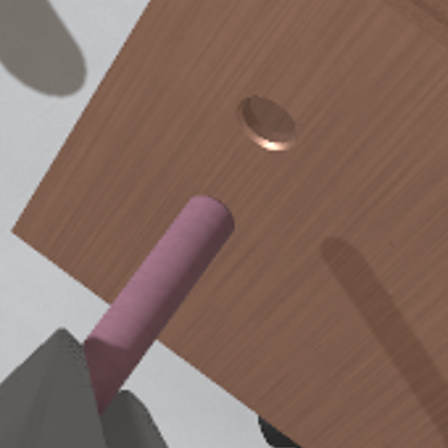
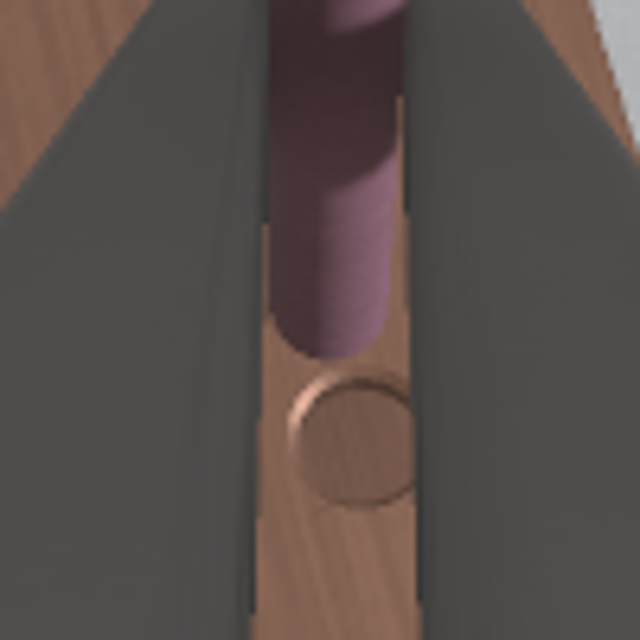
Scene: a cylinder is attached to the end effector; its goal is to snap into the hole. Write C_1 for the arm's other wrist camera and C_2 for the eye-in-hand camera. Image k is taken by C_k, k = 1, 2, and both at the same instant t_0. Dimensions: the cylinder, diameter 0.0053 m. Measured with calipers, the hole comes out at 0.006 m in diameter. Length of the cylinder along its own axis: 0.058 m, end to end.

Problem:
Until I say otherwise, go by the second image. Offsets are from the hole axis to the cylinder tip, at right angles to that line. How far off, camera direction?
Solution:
2.1 mm too far from the camera.

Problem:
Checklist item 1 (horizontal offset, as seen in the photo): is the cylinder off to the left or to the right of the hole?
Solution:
Left
